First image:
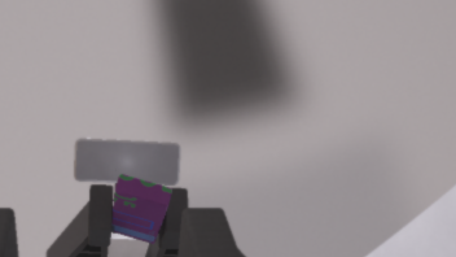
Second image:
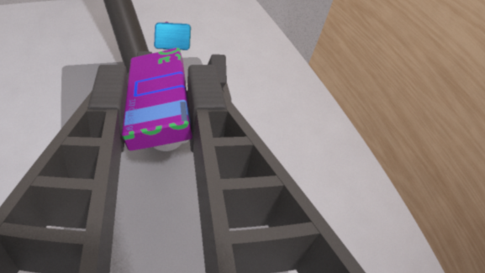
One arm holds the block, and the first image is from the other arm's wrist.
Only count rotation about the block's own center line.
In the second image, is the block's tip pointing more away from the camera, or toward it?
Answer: away
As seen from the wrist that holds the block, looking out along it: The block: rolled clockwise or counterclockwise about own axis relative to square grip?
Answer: counterclockwise
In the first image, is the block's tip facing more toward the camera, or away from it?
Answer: toward
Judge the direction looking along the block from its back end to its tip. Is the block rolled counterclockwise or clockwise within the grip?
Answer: counterclockwise
